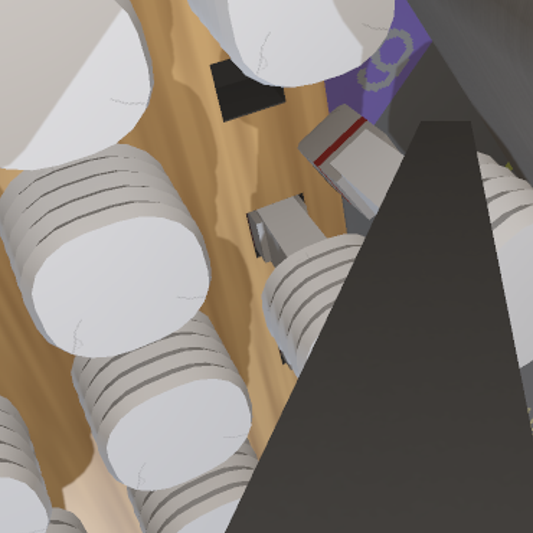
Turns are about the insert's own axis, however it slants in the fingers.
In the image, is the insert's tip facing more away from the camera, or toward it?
away
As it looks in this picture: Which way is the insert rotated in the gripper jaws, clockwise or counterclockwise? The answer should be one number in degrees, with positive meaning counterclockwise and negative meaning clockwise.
25
